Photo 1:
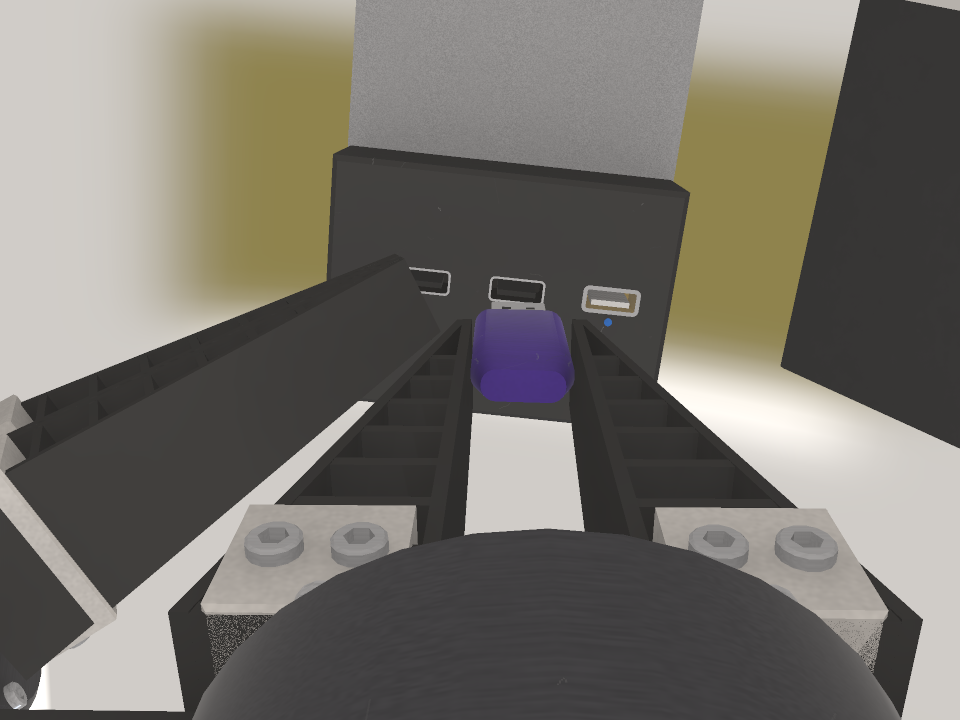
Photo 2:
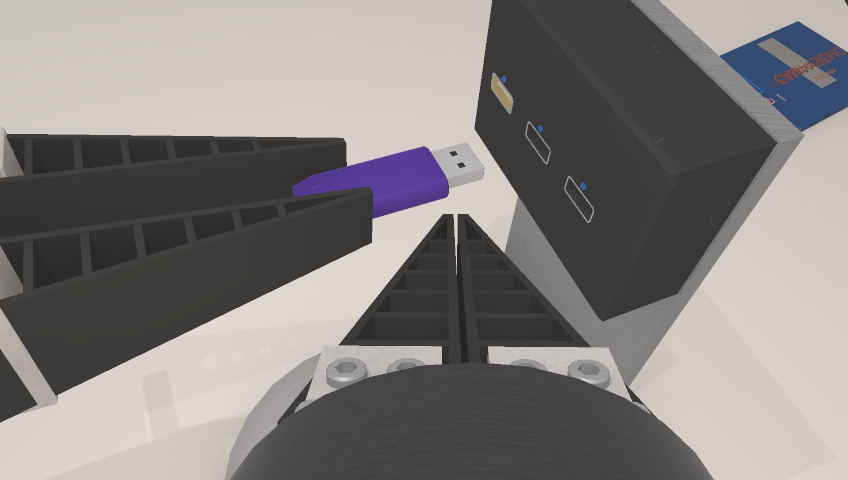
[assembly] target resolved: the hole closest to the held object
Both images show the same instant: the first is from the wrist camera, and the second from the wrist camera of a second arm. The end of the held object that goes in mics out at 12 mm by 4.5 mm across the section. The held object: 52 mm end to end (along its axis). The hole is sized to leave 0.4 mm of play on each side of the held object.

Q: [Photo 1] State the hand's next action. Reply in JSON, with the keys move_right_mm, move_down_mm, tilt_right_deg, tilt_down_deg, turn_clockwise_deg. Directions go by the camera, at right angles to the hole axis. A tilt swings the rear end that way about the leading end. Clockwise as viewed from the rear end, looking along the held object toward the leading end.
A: {"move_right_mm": 0.1, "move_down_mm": 0.1, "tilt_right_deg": 0, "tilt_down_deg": 0, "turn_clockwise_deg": 5}
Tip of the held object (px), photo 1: [517, 311]
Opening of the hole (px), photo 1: [516, 291]
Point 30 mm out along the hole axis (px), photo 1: [518, 323]
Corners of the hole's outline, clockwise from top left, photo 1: [492, 278], [543, 283], [541, 304], [490, 298]
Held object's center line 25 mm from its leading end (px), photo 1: [519, 342]
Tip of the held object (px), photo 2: [475, 160]
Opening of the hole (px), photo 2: [537, 142]
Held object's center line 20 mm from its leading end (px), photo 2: [410, 178]
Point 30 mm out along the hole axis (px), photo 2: [444, 168]
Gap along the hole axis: 20.5 mm
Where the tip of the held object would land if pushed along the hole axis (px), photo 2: [537, 143]
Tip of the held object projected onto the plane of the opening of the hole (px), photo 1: [516, 290]
